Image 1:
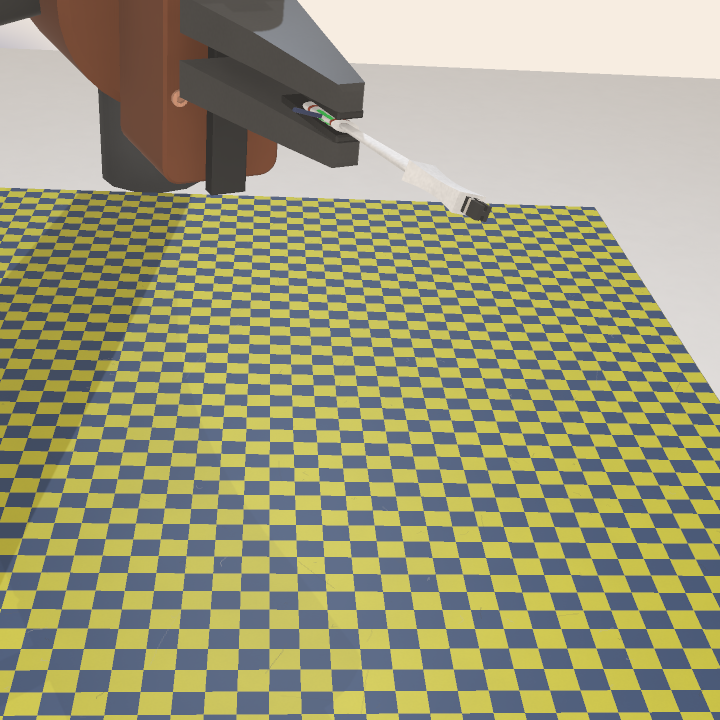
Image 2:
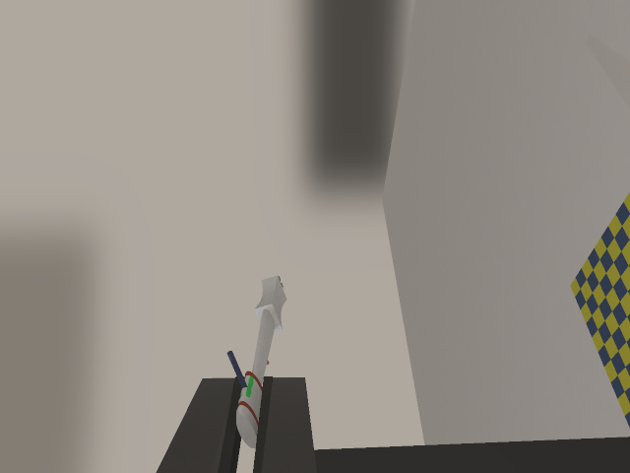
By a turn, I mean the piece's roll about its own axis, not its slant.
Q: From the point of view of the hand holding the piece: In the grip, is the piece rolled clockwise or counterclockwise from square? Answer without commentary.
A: Counterclockwise

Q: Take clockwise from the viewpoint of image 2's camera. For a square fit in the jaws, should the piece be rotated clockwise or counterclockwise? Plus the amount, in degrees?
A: Clockwise, 18°
